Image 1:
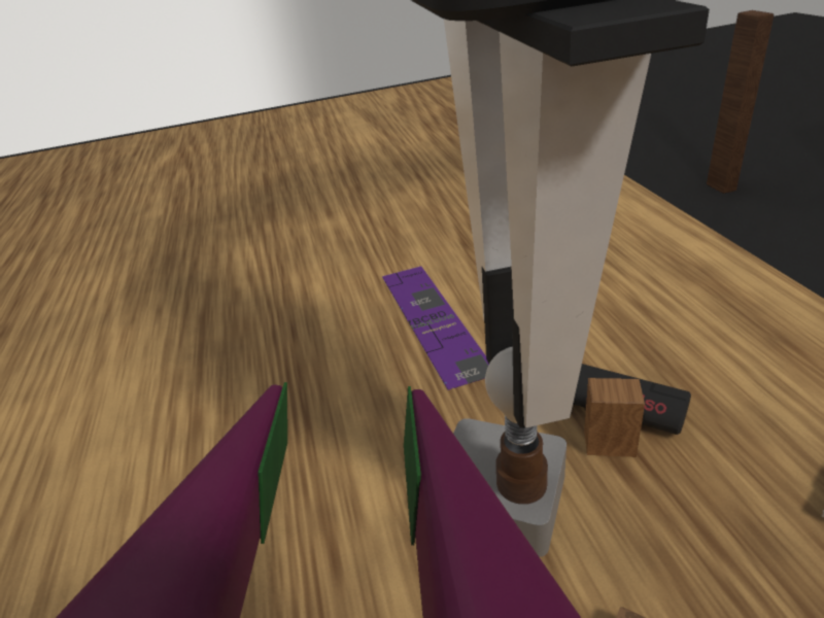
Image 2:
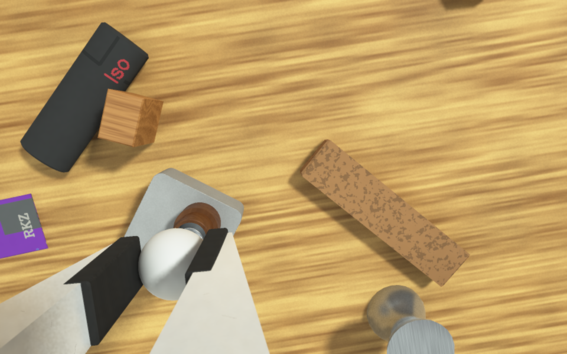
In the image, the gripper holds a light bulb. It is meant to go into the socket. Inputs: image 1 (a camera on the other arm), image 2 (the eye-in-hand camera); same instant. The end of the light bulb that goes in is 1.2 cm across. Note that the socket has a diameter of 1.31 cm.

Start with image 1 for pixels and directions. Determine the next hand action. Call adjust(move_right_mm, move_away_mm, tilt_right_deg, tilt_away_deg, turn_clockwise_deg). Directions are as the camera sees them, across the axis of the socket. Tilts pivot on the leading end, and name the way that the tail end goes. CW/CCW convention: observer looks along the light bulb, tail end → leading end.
adjust(0.2, 0.3, 0, 0, 0)
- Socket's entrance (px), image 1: [521, 440]
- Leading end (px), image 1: [520, 434]
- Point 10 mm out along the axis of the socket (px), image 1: [521, 422]
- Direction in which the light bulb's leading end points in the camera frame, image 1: [0.11, 0.82, 0.57]
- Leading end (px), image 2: [189, 241]
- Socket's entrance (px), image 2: [190, 237]
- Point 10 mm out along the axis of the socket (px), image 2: [185, 245]
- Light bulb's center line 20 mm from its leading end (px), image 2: [179, 257]
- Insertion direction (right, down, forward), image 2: [-0.04, -0.15, 0.99]
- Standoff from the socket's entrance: 3.9 mm
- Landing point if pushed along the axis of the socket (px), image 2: [191, 238]
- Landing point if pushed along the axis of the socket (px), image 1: [521, 441]
